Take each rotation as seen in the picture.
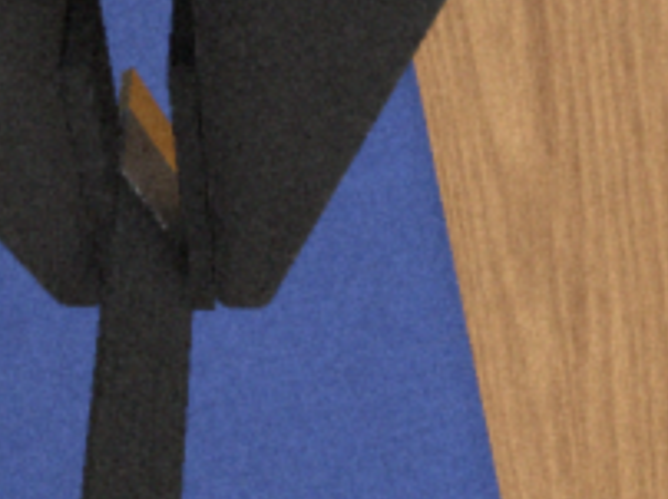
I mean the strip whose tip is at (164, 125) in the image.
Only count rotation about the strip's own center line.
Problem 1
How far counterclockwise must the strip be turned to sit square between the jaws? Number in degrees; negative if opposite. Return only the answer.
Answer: -25

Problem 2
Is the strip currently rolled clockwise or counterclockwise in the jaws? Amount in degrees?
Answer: 25° counterclockwise
